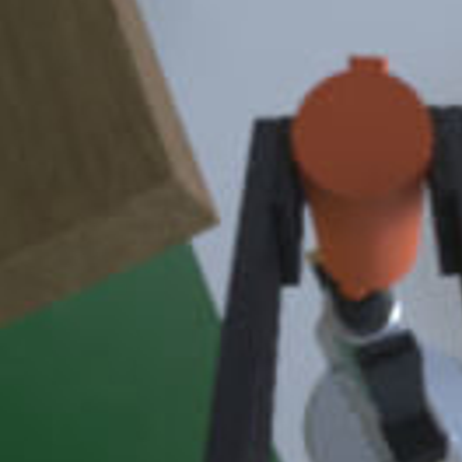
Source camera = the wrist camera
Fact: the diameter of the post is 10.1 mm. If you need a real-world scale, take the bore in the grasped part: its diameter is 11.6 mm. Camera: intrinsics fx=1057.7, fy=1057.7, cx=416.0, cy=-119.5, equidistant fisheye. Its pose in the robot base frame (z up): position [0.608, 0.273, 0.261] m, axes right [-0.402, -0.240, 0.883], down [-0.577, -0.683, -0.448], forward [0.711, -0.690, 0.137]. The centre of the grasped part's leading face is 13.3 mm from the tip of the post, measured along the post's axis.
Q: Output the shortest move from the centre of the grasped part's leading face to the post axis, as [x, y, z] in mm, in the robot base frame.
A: [0.9, 0.8, -3.7]
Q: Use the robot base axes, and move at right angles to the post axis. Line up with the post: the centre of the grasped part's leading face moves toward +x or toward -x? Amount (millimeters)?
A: +x, 1 mm
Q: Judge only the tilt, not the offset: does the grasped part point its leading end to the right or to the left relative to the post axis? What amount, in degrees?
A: Left, 2°
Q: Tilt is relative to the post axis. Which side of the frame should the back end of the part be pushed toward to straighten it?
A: Left
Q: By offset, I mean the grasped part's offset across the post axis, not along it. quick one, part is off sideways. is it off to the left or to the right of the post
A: to the right
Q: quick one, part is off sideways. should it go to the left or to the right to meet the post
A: to the left
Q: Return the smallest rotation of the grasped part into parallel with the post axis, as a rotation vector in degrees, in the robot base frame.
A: [-1, 0, -4]
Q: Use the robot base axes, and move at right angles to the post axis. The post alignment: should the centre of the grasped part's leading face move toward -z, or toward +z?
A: -z
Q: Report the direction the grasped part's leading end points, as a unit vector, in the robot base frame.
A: [0.28, -0.95, -0.16]
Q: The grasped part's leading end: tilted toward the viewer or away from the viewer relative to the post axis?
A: Away
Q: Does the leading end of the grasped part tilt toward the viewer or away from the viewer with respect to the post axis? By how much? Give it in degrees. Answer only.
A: Away, 4°
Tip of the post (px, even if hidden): [349, 270]
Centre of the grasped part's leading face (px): [368, 243]
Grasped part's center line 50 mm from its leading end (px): [362, 135]
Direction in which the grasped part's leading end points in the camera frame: [-0.03, 0.56, 0.83]
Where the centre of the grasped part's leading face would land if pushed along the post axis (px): [372, 266]
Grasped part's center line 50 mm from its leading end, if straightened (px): [342, 113]
